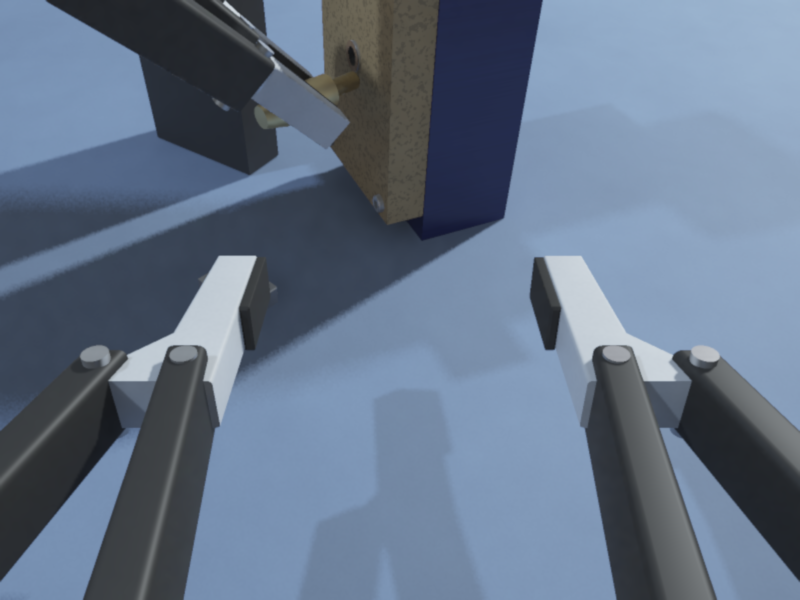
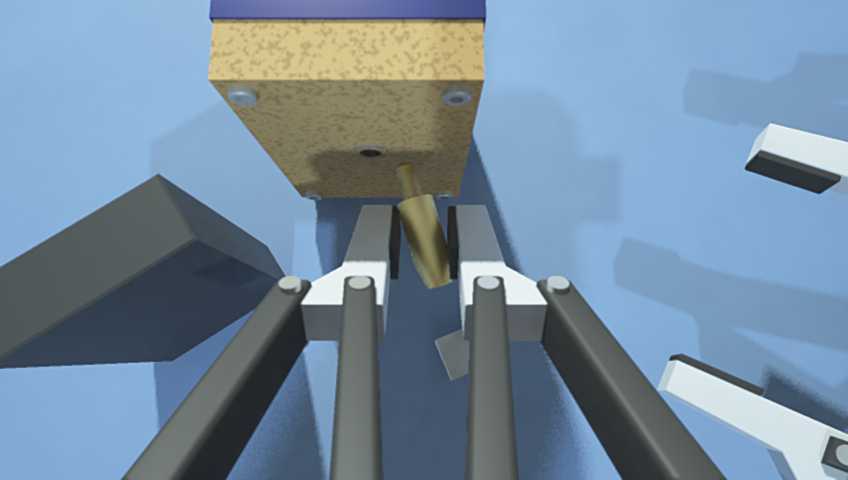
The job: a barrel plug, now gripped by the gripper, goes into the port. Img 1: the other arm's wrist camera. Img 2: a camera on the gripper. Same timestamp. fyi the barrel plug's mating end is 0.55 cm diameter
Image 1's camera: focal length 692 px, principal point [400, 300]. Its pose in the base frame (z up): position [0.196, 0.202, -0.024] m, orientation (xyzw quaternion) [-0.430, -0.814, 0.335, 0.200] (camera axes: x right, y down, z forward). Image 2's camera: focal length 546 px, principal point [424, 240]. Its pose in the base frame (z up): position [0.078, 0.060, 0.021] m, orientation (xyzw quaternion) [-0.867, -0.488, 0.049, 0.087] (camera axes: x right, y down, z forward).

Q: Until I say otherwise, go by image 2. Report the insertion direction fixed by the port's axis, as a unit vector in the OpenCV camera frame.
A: [0.00, -0.98, 0.20]

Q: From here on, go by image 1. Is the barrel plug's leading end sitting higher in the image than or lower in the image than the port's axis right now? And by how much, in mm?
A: 7.0 mm lower

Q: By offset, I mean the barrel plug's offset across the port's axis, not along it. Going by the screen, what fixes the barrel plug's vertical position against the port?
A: Bring it higher

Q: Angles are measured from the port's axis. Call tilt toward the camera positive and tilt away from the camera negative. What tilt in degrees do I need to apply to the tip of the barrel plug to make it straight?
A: +14°

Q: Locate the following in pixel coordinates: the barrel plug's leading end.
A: [356, 79]

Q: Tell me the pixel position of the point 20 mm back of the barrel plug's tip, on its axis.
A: [304, 100]

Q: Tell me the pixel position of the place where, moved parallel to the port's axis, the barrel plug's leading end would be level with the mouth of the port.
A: [363, 77]

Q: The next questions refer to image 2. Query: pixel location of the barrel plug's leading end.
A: [403, 165]

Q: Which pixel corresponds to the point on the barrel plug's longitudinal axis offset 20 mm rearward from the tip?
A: [423, 231]

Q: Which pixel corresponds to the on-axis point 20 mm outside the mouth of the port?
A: [369, 223]

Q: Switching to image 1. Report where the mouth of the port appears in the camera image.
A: [351, 56]

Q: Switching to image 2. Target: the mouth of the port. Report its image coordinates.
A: [370, 153]

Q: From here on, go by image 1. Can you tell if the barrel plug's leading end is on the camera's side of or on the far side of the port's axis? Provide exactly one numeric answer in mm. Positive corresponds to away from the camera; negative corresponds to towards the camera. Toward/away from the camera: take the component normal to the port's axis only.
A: -6.6

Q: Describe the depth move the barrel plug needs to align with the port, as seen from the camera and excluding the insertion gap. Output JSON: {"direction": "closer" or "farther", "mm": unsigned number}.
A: {"direction": "farther", "mm": 6.6}

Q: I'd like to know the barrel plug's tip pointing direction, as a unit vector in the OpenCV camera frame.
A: [0.74, -0.47, 0.48]

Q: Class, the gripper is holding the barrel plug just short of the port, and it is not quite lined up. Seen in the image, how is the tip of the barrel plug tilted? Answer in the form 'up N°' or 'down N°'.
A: up 9°

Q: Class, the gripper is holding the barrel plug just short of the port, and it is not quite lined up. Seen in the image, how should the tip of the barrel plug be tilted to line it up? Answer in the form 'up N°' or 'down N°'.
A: down 9°

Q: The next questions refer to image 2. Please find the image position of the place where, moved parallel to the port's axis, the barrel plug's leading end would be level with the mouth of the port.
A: [403, 157]

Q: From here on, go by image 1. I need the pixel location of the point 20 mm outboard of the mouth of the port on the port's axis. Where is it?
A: [292, 66]

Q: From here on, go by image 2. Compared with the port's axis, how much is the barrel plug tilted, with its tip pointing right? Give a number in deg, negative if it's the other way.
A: -17

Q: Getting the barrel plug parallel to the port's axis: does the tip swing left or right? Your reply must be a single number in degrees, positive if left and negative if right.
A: -17
